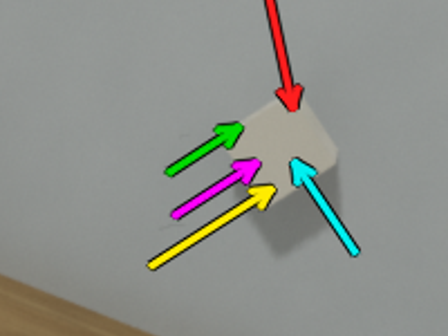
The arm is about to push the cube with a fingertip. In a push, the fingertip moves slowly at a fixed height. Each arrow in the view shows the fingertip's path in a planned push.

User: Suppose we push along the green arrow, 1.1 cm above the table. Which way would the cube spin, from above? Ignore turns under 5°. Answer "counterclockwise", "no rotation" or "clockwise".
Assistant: clockwise

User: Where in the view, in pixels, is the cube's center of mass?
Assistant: (281, 145)

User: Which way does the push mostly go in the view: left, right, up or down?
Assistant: right
